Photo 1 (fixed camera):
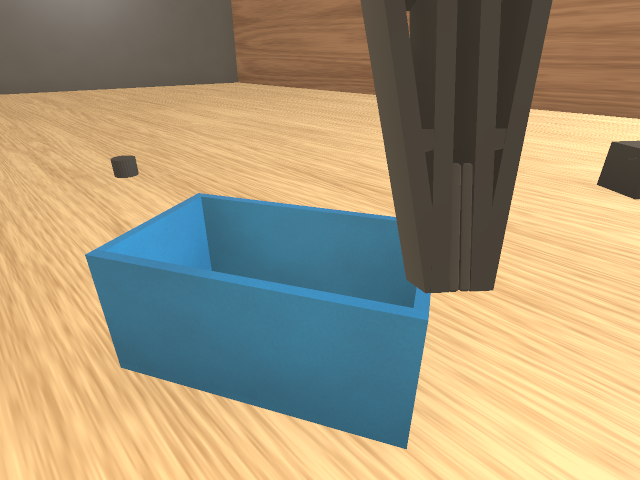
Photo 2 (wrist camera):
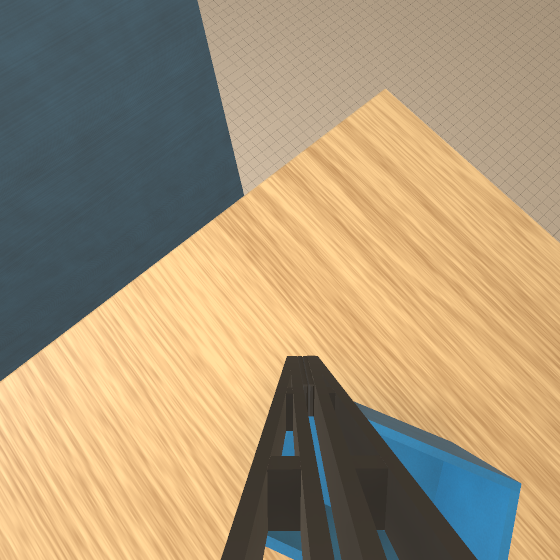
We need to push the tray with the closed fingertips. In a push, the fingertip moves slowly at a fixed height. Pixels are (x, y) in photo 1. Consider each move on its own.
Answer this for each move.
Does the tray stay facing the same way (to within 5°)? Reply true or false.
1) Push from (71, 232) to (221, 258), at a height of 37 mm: true
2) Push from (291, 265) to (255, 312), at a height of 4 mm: false
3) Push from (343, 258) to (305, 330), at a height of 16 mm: false
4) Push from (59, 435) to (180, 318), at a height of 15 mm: false
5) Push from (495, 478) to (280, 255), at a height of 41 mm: false
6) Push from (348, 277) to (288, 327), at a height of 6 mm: true
